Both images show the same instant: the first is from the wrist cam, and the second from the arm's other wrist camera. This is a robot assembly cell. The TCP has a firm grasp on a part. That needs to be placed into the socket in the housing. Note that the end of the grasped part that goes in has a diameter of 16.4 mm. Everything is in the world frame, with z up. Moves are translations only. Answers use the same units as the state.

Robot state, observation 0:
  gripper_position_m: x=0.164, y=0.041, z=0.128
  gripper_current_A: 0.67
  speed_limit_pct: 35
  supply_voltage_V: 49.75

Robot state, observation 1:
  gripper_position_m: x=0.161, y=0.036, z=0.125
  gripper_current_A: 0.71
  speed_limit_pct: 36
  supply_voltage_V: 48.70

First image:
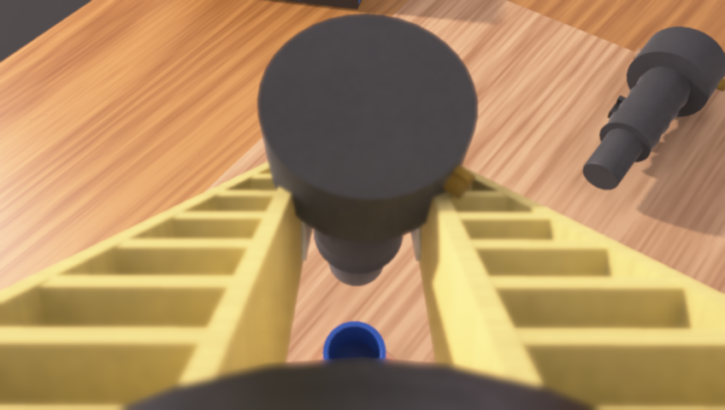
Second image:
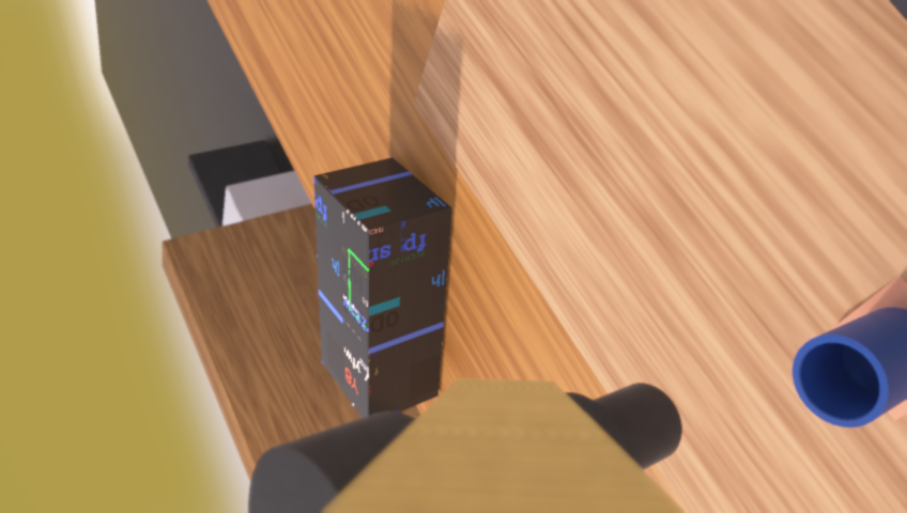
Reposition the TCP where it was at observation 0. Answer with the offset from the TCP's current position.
x=0.003, y=0.005, z=0.003
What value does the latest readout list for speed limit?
36%
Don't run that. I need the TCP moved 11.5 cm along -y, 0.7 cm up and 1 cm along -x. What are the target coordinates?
x=0.151, y=-0.079, z=0.132
